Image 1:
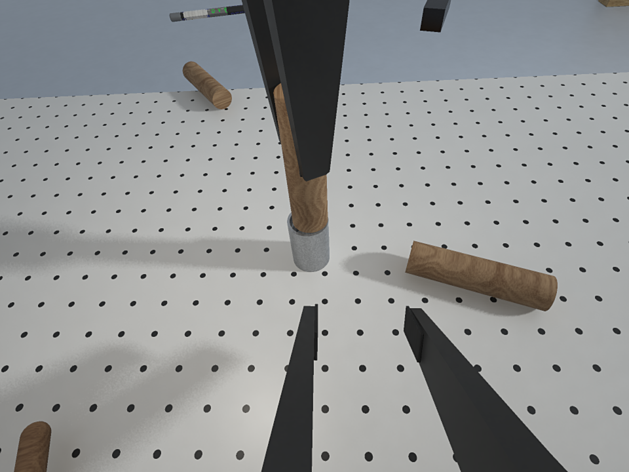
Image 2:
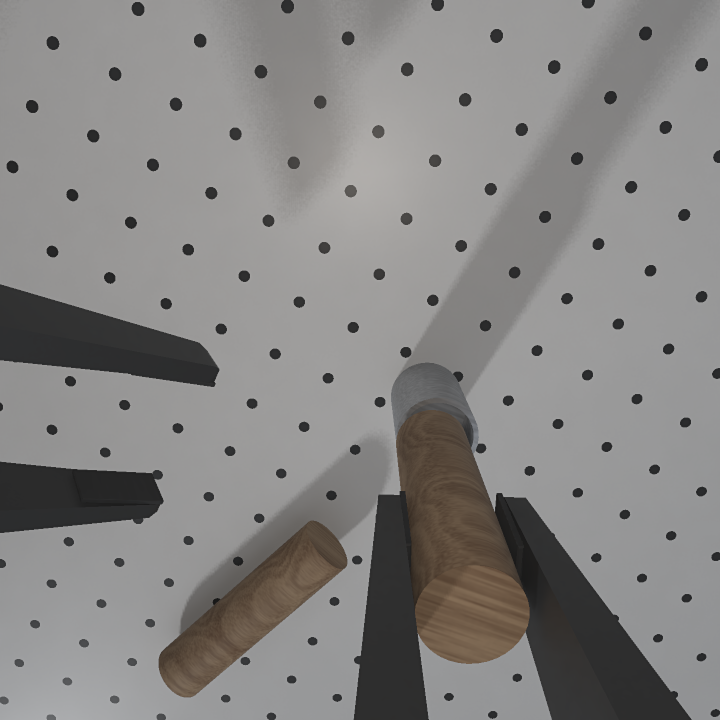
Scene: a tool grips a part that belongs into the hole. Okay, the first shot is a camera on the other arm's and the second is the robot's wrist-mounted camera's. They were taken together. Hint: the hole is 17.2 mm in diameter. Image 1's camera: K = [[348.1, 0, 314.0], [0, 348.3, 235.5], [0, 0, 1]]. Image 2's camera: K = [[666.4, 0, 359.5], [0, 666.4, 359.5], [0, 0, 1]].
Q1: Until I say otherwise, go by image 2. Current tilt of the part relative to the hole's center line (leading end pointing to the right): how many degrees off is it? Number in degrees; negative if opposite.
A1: 0
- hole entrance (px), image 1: [307, 220]
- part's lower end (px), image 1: [310, 219]
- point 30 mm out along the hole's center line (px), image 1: [302, 170]
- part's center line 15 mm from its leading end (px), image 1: [308, 195]
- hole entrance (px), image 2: [437, 437]
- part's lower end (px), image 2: [431, 443]
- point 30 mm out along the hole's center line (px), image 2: [453, 496]
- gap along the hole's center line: 2.0 mm
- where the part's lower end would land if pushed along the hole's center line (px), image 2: [430, 439]
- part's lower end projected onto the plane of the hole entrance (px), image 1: [310, 221]
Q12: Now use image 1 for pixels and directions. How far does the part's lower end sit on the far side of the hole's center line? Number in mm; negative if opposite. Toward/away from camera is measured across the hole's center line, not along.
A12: -1.3
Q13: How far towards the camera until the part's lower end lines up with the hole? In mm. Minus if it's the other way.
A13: -1.3
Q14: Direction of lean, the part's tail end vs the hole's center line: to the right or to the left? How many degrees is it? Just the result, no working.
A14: 0°
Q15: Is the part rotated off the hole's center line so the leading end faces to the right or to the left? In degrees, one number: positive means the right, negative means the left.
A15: 0
